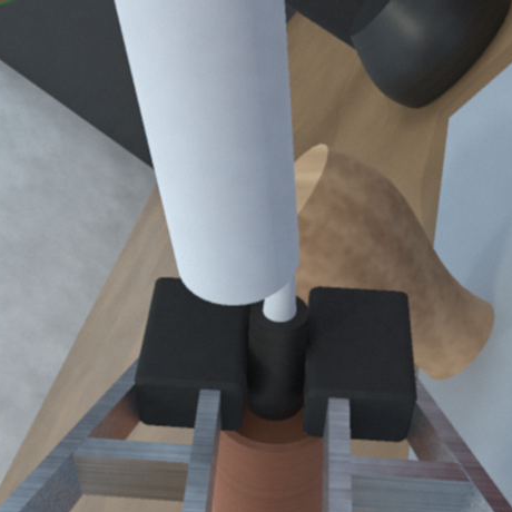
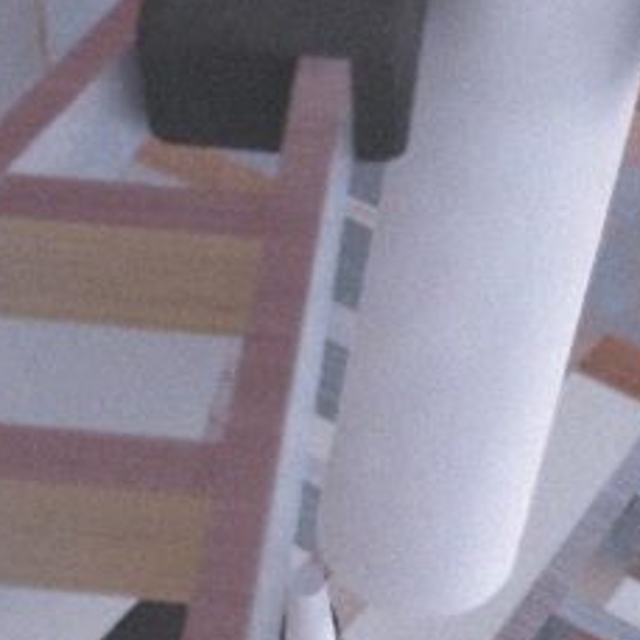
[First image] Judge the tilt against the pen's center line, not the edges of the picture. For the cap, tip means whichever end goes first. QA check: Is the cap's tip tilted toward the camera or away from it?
The tip is tilted 10° away from the camera.
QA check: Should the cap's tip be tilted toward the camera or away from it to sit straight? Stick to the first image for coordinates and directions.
The tip should be tilted 10° toward the camera.
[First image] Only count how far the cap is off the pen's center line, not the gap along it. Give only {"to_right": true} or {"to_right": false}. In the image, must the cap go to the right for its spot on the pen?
{"to_right": true}
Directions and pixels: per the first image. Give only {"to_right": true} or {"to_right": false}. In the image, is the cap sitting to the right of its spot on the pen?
{"to_right": false}
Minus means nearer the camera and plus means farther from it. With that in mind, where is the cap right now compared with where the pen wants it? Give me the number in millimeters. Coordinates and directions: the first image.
-4.3 mm
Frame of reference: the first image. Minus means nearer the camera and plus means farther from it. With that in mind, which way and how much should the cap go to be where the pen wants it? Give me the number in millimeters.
+4.3 mm
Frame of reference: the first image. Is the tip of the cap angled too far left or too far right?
Too far right
